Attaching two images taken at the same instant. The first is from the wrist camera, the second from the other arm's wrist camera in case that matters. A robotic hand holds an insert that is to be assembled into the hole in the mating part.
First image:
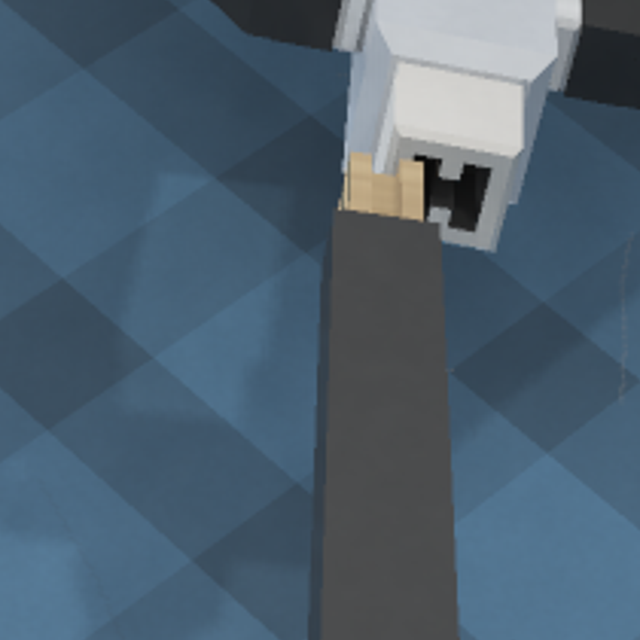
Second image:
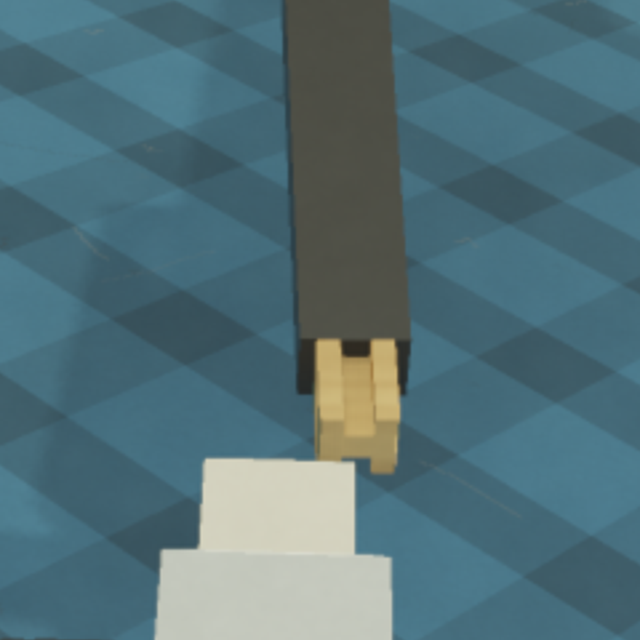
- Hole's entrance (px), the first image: [445, 193]
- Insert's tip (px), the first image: [380, 185]
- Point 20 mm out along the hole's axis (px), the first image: [435, 441]
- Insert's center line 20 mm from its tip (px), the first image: [381, 439]
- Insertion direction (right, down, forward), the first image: [0.02, -0.69, 0.73]
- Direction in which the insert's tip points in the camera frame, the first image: [-0.02, -0.69, 0.73]
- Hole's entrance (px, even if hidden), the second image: [278, 504]
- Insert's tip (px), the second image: [357, 446]
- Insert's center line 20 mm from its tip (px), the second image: [343, 168]
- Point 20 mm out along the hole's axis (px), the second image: [287, 220]
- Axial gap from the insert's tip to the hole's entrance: 2.5 mm
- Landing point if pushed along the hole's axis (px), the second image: [357, 485]
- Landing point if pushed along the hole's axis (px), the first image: [382, 157]
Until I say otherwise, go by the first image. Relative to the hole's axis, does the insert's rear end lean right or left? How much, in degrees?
2° right
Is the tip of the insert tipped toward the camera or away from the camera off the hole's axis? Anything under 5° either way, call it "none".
none
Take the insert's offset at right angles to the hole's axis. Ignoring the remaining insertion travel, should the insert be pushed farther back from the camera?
Yes.
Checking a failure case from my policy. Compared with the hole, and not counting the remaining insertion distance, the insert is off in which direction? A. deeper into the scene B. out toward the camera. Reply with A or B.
B
